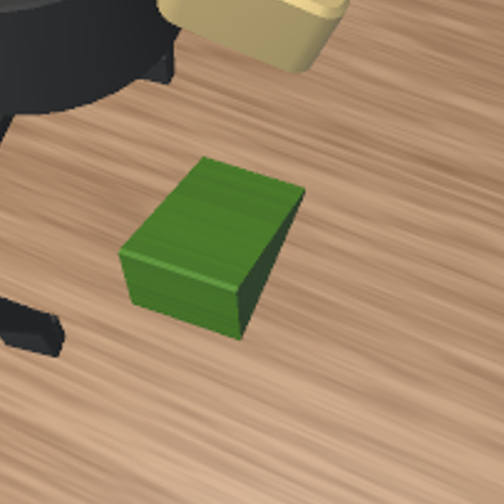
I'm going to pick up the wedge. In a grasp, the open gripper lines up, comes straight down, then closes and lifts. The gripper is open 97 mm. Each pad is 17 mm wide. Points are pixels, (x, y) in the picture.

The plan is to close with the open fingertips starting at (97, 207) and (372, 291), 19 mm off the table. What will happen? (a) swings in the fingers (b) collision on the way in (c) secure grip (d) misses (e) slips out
c
